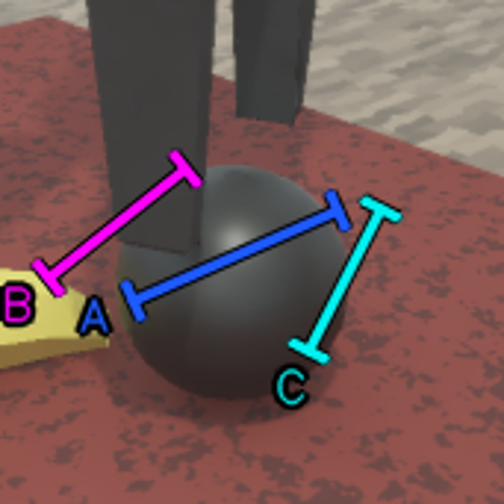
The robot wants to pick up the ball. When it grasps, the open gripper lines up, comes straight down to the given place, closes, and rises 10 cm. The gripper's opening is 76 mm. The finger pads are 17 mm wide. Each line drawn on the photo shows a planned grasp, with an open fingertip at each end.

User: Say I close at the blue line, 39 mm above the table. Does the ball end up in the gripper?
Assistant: Yes
